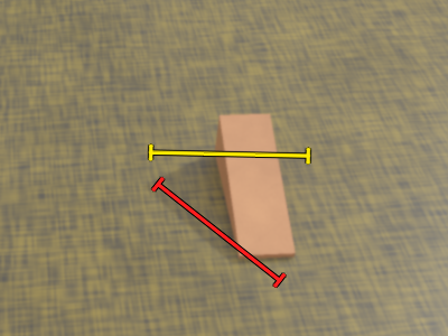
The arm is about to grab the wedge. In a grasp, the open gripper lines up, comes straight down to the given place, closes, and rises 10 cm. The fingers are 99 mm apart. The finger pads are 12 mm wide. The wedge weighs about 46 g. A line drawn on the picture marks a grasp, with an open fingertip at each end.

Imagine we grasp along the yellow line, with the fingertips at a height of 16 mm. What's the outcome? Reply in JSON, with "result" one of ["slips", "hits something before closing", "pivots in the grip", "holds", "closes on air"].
{"result": "holds"}
